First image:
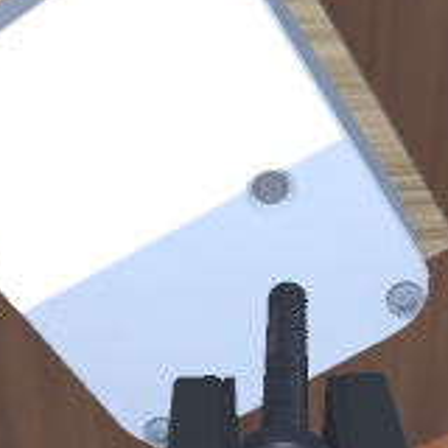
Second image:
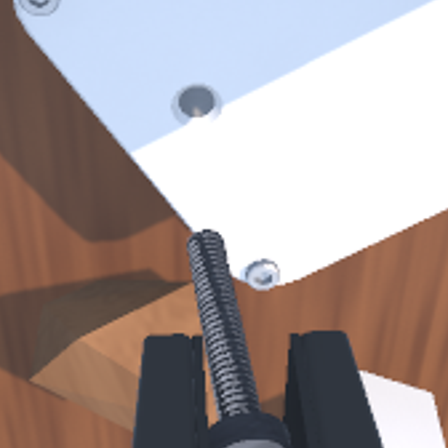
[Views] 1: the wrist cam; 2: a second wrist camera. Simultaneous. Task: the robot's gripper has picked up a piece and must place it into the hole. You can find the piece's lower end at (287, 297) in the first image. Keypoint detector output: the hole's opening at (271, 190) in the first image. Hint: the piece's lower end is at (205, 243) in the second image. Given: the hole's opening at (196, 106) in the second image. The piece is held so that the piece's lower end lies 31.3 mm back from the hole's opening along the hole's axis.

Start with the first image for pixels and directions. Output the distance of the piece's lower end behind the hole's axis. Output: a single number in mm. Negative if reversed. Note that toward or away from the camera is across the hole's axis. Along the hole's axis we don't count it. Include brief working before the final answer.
The first image: tip at (287, 297), hole at (271, 190)
The second image: tip at (205, 243), hole at (196, 106)
Let g be the gap along the axis, d the offset away from the first image's camera, and s the offset to the right in the first image
s ≈ 0.0 mm
In the first image it looks 13.1 mm out along the axis: 0.42 g + 0.91 d = 13.1
In the second image it looks 17.1 mm out along the axis: 0.54 g - 0.83 d + 0.09 s = 17.1
Solving: g = 31.5 mm, d = -0.1 mm
=> -0.1
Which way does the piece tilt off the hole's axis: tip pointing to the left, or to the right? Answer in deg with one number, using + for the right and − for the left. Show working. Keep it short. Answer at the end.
Tip at (287, 297)
30 mm back along its center line: (283, 444)
If it were straight, that would be at (310, 444)
The difference has a component of 26.0 px to the left
At about 9.79 px/mm, that's 26.0 / 9.79 = 2.7 mm
Its tail end leans asin(2.7 / 30) = 5° that way, so its tip points to the right
=> +5
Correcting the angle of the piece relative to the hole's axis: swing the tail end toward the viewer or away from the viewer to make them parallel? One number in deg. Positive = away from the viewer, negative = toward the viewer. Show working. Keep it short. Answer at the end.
If it were straight, the piece would be seen about 30° from end-on
It's seen about 30° from end-on
Its tail end leans 30 - 30 = 0°
=> 0
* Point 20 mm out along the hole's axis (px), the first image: (281, 255)
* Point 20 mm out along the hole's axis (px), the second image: (201, 189)
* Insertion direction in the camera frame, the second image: [-0.03, -0.73, 0.68]
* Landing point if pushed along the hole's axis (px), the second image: (196, 106)
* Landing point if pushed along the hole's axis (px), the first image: (271, 190)
